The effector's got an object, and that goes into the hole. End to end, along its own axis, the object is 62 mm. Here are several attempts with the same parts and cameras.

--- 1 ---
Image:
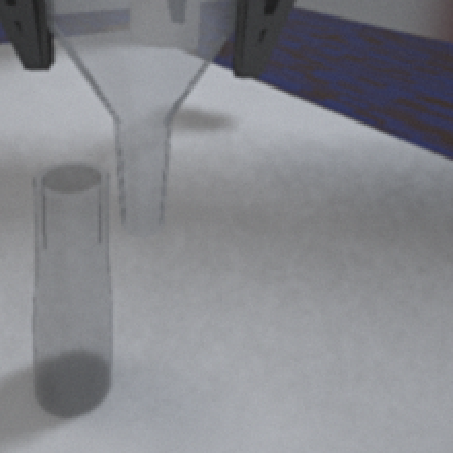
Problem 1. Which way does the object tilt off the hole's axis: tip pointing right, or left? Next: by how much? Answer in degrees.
2 degrees right
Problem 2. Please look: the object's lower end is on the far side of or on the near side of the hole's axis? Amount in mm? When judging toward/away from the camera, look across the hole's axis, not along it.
27 mm to the near side
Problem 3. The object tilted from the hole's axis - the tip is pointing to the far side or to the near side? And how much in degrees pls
8 degrees to the far side
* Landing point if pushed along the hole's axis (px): (142, 232)

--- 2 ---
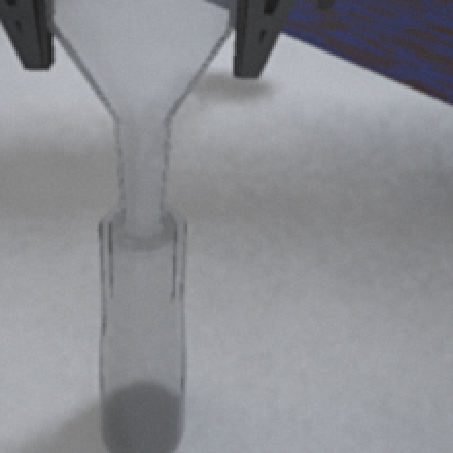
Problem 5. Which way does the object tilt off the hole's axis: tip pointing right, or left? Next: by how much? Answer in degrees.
0 degrees
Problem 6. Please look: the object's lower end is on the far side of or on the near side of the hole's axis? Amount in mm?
0 mm
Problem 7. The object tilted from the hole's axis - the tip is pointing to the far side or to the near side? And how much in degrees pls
0 degrees
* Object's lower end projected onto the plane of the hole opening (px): (143, 226)
